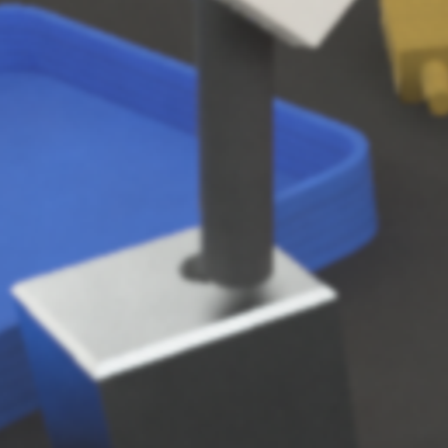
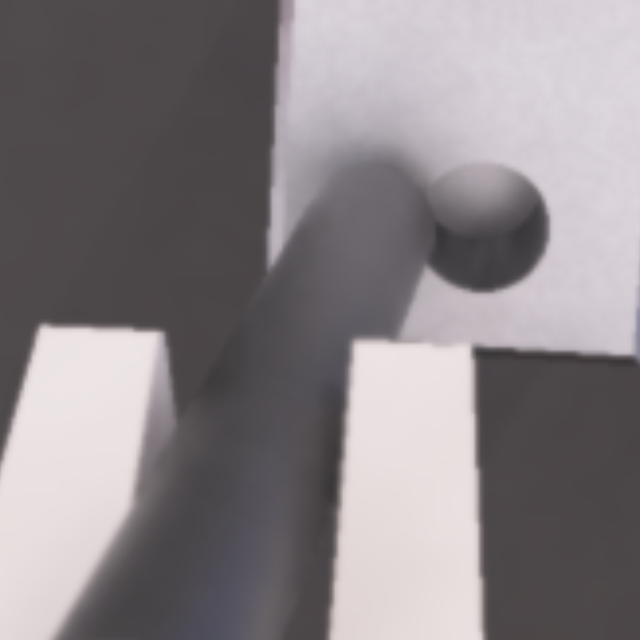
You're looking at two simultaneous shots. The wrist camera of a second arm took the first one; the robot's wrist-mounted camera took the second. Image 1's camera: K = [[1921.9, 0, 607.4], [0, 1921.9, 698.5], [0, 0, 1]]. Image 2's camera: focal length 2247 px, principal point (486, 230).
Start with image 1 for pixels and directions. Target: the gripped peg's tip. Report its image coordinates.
(237, 274)
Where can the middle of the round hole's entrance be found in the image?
(214, 266)
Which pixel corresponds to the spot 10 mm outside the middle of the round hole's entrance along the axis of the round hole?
(202, 201)
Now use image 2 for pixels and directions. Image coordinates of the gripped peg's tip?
(372, 224)
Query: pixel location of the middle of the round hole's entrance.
(482, 227)
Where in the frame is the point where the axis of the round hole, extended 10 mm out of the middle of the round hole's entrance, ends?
(483, 255)
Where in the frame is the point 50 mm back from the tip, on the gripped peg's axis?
(240, 497)
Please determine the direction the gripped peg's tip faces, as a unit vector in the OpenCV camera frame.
[0.10, -0.31, 0.95]
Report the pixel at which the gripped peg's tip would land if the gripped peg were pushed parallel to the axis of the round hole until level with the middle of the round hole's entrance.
(373, 218)
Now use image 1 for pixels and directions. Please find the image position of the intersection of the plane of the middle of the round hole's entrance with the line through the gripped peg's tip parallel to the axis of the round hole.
(239, 289)
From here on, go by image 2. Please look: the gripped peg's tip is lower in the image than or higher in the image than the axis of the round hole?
Higher
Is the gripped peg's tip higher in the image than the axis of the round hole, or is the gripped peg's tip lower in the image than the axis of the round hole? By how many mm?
Higher, 0.8 mm
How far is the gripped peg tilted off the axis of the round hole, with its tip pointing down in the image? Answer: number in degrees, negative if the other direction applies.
-6
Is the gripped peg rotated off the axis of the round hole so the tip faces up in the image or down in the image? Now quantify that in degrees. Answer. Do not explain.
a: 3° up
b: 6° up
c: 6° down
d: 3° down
b
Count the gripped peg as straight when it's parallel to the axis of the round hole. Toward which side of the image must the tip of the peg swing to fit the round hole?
Left
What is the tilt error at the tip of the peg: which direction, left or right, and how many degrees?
Right, 6°
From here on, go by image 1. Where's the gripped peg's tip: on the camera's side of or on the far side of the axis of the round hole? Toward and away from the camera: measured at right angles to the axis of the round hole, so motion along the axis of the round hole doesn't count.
Camera's side
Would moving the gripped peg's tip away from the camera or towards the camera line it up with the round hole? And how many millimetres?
Away, 8.0 mm
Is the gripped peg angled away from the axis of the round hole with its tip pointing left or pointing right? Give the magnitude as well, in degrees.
Left, 8°
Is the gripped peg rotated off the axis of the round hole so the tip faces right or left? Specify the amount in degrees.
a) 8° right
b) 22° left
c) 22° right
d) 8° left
d
